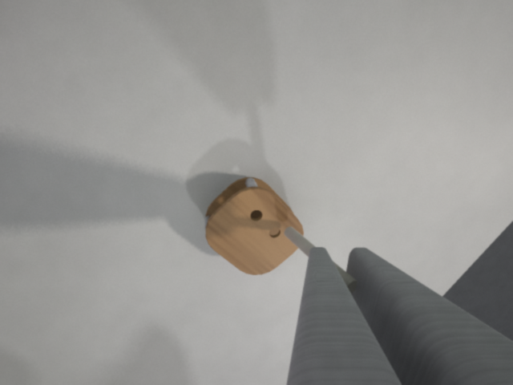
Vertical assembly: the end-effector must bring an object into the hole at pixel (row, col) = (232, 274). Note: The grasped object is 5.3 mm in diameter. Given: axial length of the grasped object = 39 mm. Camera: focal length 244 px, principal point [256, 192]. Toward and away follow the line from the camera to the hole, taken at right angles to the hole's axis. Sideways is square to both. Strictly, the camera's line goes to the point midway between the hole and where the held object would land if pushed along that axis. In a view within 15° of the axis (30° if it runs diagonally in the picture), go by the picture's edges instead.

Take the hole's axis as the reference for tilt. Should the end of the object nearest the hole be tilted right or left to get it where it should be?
right

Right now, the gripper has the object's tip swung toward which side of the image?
Left

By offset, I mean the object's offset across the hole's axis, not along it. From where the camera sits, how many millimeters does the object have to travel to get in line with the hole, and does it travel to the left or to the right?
6 mm, to the left
